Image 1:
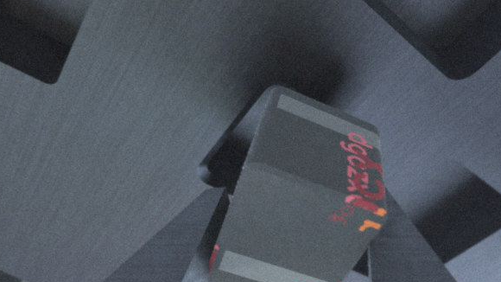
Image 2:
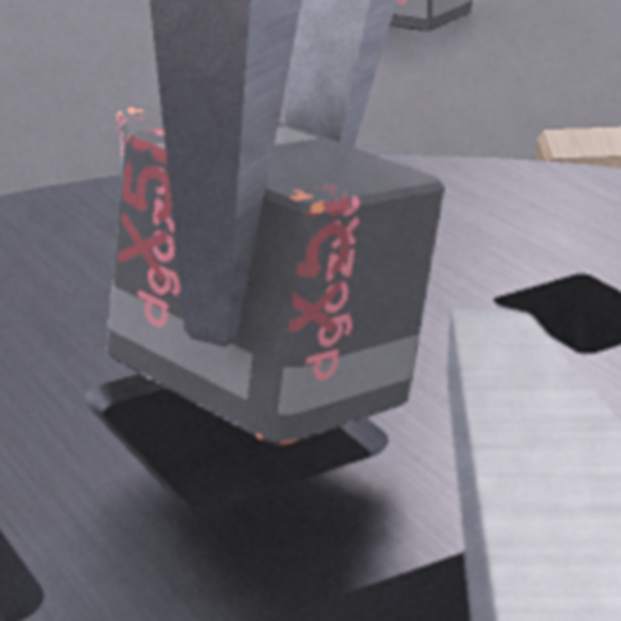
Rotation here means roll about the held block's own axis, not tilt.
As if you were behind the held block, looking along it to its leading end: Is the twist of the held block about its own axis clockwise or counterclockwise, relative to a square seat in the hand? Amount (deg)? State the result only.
clockwise, 26.3°
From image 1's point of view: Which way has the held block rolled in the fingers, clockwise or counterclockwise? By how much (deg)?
clockwise, 26.3°
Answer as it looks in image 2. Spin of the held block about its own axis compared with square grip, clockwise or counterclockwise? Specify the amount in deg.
clockwise, 26.3°
